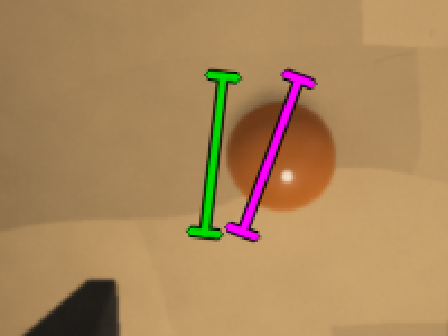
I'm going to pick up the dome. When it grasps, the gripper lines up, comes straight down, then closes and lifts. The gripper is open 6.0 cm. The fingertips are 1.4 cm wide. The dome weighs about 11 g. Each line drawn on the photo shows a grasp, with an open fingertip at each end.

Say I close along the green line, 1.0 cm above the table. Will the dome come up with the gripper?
No.
